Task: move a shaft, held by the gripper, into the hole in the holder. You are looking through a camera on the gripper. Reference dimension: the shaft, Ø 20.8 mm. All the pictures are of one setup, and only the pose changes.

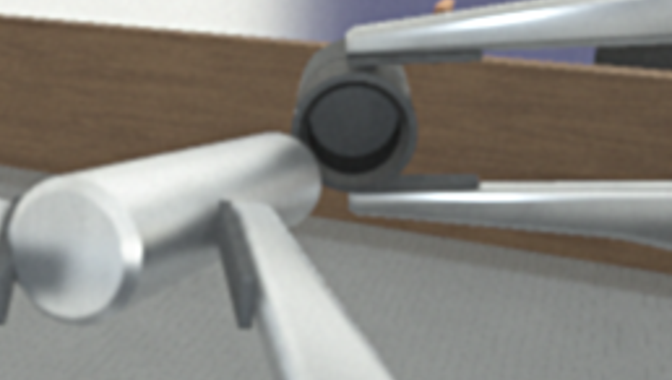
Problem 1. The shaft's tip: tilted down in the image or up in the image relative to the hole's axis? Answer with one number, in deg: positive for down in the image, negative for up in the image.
9

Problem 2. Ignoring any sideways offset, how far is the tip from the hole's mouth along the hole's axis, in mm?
Can't tell exactly from nearly end-on: roughly 9 to 34 mm. A side view would help.

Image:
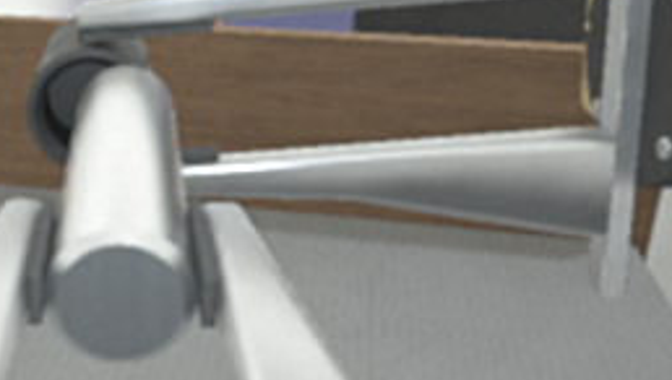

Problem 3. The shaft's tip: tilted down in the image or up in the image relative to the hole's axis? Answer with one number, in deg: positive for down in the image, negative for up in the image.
-2

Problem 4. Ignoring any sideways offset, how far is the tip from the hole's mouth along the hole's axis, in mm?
Can't tell exactly from nearly end-on: roughly 0 to 15 mm. A side view would help.

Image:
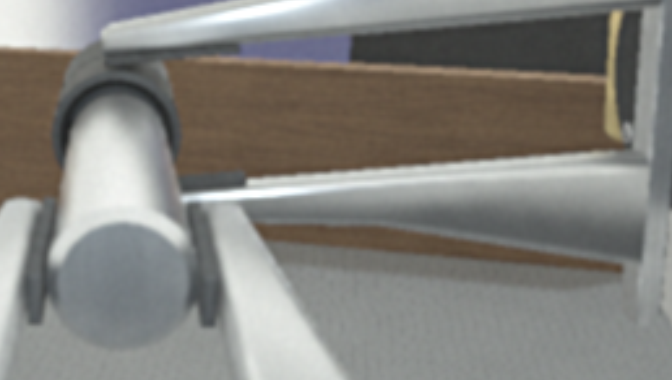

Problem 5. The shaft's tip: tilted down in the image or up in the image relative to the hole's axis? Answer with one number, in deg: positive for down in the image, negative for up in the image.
2

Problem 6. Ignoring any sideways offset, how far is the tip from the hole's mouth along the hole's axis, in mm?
Can't tell exactly from nearly end-on: roughly 0 to 9 mm. A side view would help.

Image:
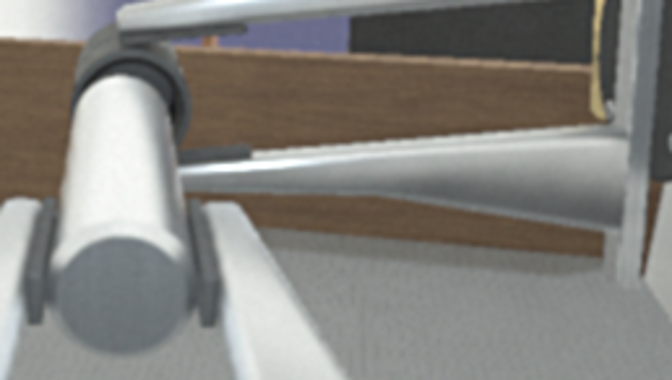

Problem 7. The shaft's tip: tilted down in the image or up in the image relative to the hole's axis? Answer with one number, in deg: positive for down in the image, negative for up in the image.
-1

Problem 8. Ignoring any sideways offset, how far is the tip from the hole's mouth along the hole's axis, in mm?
Can't tell exactly from nearly end-on: roughly 1 to 26 mm. A side view would help.

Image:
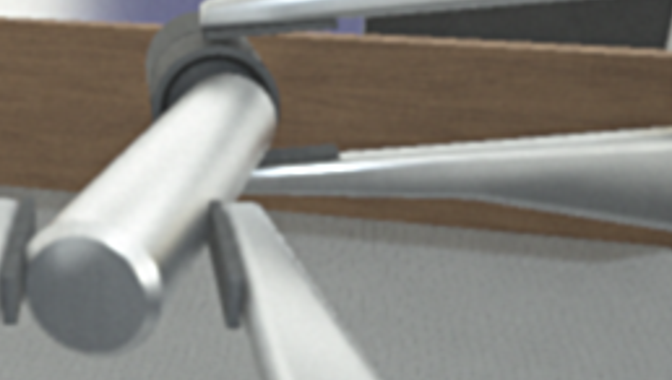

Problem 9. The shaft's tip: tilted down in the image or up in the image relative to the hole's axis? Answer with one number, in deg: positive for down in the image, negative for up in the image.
-1

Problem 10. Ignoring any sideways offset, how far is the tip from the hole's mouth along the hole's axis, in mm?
Can't tell exactly from nearly end-on: roughly 0 to 17 mm. A side view would help.

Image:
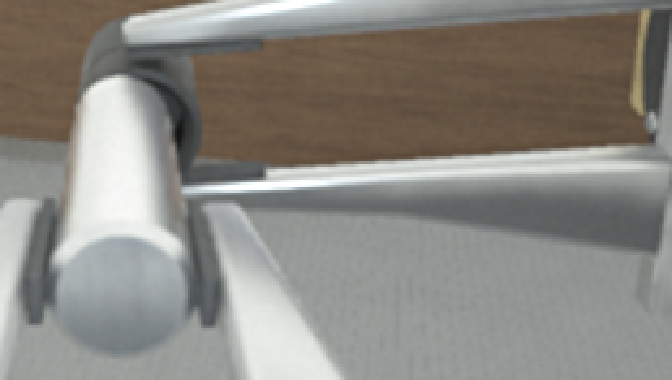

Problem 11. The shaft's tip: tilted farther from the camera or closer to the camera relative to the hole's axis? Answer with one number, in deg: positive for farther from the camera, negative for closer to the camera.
4
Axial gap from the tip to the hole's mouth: 4 mm

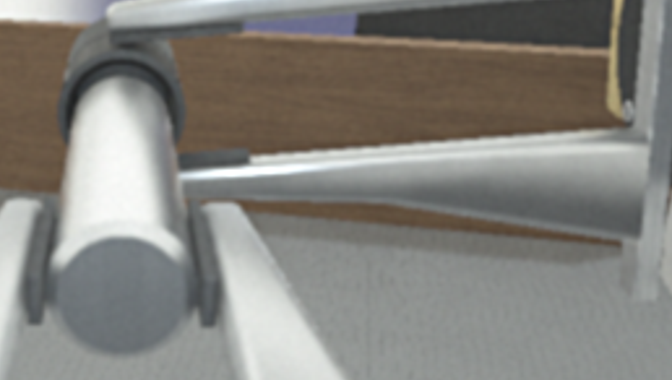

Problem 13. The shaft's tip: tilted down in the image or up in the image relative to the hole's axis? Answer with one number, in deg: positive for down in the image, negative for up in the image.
0

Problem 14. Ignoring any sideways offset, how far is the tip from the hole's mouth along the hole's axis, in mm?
Can't tell exactly from nearly end-on: roughly 0 to 13 mm. A side view would help.
